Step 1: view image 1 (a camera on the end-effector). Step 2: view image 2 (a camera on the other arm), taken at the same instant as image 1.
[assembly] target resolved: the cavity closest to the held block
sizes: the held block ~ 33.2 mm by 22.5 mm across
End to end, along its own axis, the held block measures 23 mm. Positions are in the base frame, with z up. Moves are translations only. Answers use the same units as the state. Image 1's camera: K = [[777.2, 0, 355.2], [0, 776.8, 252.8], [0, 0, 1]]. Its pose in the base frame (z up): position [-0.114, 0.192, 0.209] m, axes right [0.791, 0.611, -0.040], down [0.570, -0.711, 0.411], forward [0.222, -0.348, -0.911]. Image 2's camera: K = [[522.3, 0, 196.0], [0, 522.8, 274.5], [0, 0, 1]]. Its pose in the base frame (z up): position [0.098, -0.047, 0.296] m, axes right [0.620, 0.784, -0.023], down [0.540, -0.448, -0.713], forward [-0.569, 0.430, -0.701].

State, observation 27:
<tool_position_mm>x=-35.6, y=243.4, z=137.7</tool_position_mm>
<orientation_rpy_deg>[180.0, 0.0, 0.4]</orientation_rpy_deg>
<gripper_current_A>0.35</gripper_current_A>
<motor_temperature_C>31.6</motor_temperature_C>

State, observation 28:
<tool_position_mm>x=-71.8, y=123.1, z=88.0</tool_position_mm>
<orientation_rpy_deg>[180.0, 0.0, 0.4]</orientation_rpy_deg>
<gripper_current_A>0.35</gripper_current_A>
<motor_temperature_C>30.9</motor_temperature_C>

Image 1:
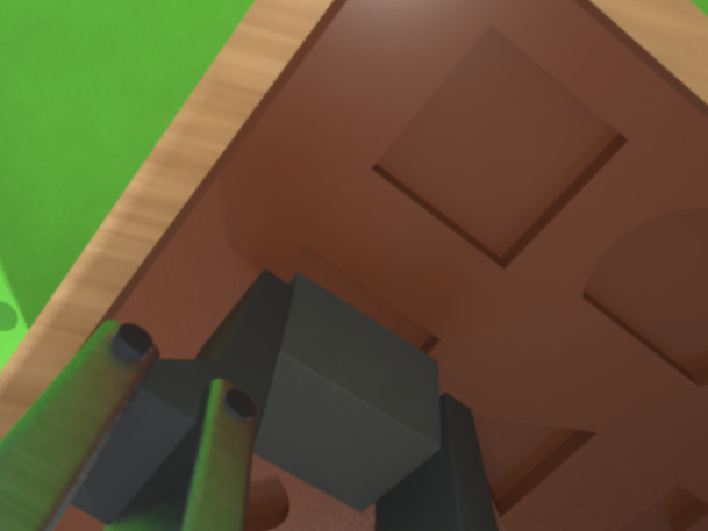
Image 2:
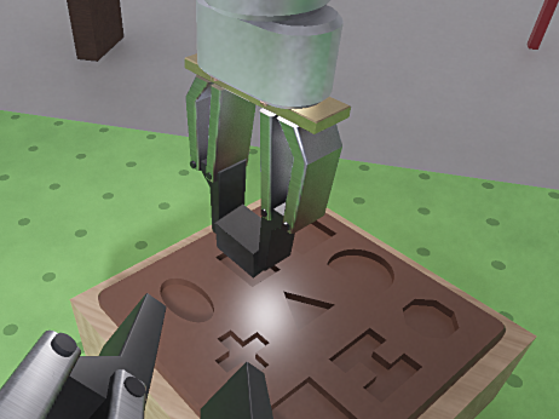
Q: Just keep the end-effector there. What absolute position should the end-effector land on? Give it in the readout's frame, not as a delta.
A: x=-71.8, y=123.1, z=88.0
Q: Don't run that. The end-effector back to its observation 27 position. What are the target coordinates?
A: x=-35.6, y=243.4, z=137.7
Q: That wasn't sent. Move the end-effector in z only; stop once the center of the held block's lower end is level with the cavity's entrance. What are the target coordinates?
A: x=-71.8, y=123.1, z=79.6
